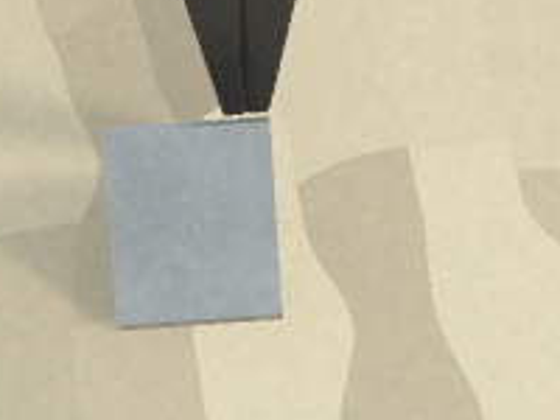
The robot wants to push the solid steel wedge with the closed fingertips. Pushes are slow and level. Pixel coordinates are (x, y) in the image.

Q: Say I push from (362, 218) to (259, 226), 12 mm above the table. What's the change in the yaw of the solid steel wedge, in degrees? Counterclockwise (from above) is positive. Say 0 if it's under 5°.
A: 0
